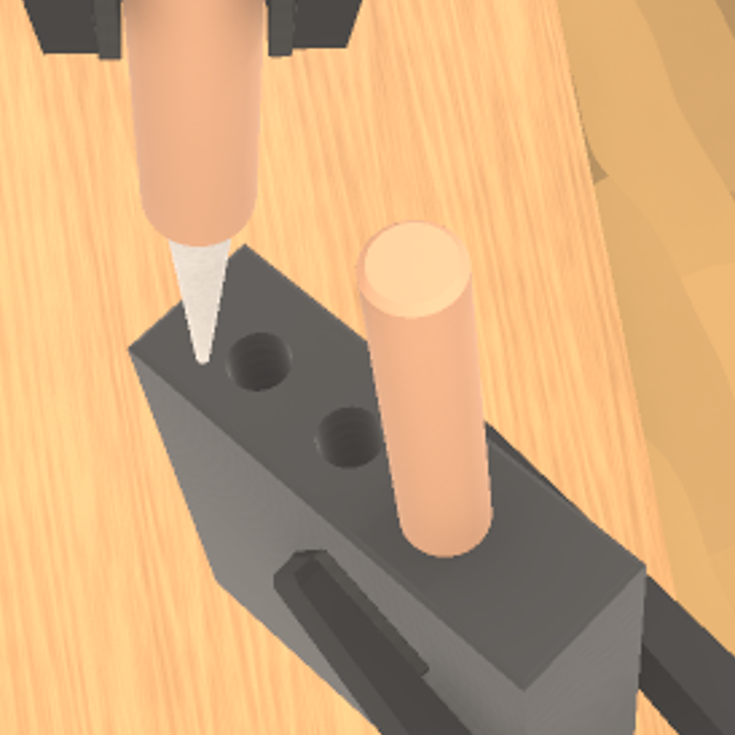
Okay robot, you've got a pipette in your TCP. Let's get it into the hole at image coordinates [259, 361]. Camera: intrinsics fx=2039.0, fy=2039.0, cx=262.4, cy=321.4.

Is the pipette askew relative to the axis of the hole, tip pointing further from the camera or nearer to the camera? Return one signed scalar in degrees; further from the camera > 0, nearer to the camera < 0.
+12.2

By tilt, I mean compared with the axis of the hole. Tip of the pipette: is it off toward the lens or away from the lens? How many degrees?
Away from the lens, 12.2°

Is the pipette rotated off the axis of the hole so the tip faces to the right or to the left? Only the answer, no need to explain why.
left

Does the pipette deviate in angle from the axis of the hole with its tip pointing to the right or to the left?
left

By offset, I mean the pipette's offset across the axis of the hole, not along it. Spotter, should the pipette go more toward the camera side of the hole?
No

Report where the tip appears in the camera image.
(202, 357)

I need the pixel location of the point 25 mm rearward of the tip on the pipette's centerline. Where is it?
(200, 283)

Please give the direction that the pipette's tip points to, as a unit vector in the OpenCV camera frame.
[-0.02, 0.35, 0.94]

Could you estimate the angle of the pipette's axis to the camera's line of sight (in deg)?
19.5

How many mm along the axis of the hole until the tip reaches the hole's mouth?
21 mm

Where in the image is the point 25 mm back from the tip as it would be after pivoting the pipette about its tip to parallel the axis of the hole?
(168, 249)

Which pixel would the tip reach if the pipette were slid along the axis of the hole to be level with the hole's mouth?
(227, 435)

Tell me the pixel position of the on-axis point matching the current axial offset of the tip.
(236, 279)
